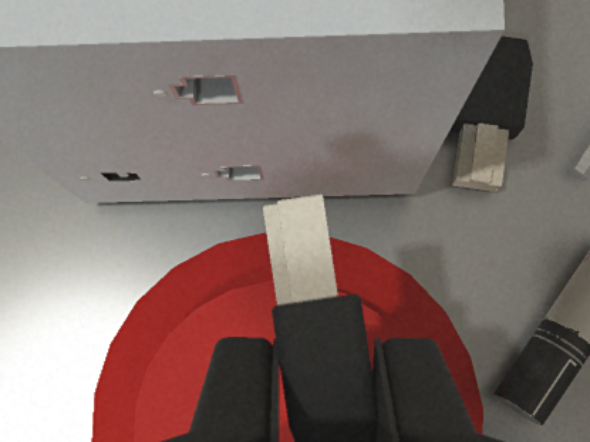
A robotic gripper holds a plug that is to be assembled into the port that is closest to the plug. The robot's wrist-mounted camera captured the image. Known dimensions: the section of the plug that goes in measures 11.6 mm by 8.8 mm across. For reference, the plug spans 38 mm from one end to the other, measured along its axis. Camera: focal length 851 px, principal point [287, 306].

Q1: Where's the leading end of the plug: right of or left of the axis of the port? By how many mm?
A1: Right, 13 mm

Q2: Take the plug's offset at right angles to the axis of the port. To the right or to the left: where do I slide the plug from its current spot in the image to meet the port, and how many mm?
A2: To the left, 13 mm

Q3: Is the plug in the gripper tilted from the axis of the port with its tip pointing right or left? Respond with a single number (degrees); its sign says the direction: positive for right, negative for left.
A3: -7.4

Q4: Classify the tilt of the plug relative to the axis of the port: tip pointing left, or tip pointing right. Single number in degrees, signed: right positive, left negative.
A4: -7.4

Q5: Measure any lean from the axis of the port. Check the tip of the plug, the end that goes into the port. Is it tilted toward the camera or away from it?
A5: Toward the camera

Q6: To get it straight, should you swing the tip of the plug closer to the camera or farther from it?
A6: farther

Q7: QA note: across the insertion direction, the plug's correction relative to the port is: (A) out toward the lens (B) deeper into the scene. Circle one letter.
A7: B

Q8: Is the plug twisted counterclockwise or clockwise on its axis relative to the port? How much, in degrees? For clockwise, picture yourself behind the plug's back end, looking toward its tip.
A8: Clockwise, 2.0 degrees
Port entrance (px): [212, 90]
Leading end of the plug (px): [299, 202]
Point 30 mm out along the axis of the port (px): [215, 275]
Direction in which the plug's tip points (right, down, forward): [-0.15, -0.99, 0.01]
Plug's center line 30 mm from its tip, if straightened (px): [303, 402]
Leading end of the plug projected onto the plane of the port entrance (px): [296, 73]
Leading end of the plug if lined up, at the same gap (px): [214, 213]
